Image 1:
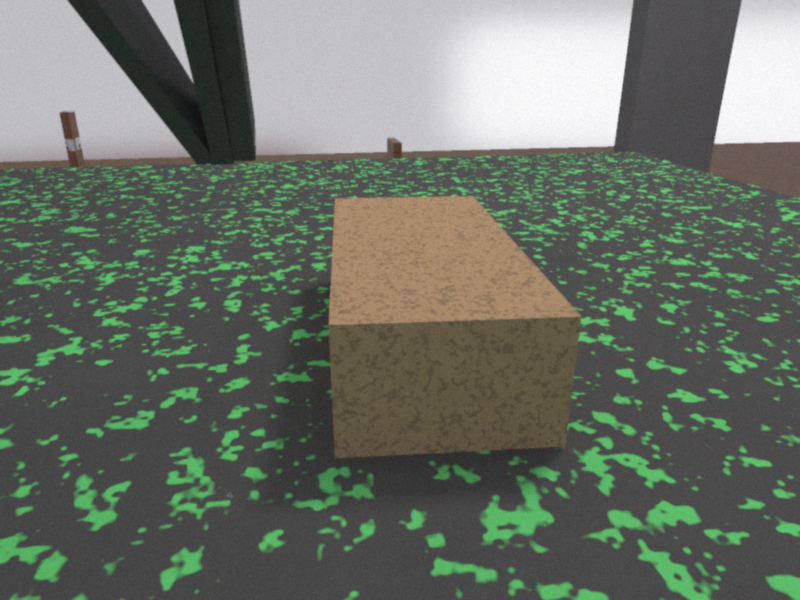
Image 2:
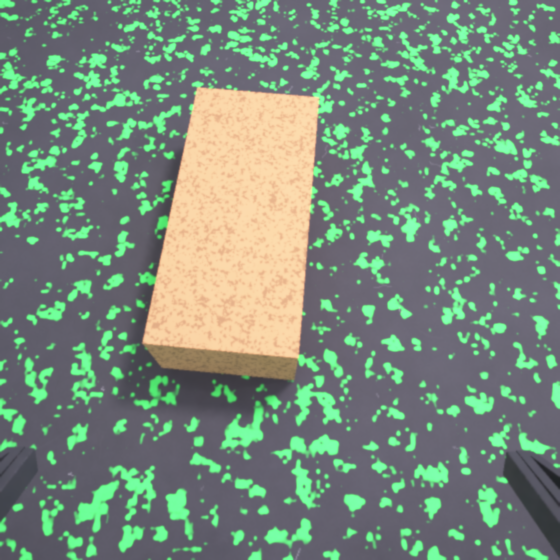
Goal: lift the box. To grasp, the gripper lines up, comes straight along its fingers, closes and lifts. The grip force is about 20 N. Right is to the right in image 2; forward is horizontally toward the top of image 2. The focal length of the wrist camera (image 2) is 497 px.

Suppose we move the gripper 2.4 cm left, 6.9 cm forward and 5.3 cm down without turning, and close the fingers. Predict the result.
It's held firmly, and lifts cleanly.
